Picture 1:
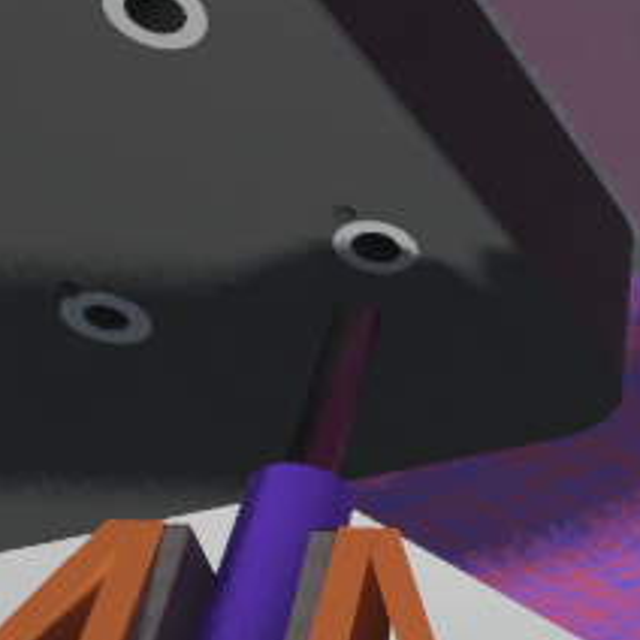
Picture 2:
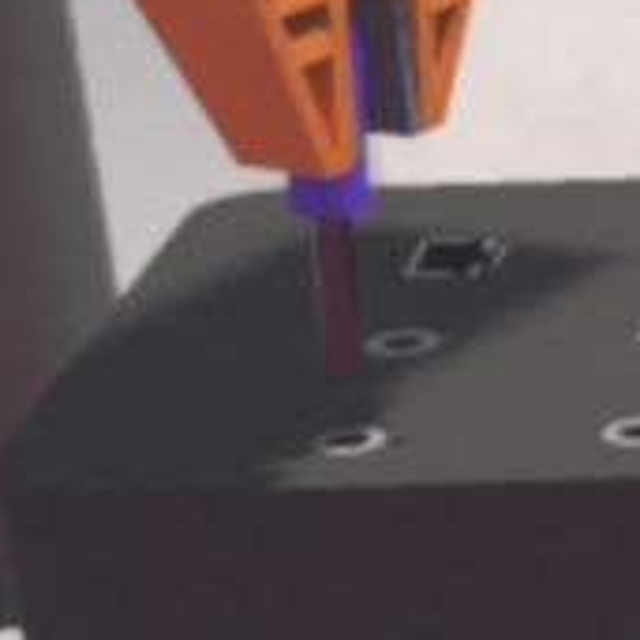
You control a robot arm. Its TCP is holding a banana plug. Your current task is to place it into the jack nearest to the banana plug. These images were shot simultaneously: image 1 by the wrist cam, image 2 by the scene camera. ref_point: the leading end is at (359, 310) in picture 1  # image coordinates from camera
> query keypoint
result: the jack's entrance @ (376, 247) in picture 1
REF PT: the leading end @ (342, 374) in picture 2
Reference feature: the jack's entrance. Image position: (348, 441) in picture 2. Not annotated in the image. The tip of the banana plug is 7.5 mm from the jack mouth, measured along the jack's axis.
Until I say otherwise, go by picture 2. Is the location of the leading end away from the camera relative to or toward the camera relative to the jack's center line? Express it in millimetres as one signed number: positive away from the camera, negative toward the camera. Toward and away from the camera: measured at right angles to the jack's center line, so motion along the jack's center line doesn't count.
-0.6

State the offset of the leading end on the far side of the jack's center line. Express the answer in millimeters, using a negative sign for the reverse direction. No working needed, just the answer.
-0.6

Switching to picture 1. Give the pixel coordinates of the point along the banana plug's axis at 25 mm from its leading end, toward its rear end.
(275, 578)

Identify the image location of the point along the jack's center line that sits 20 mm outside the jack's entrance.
(328, 442)

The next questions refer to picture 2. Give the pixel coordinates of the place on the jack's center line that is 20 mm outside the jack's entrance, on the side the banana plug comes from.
(319, 258)

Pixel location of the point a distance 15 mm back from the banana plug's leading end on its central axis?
(332, 235)

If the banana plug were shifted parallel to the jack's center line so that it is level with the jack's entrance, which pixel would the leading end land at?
(353, 442)

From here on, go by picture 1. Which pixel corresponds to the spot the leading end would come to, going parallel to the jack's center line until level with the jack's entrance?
(376, 242)

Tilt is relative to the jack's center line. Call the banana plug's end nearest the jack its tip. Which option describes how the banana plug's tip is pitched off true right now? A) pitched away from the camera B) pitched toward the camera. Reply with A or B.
A

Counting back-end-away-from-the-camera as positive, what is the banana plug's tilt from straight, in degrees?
-3 degrees
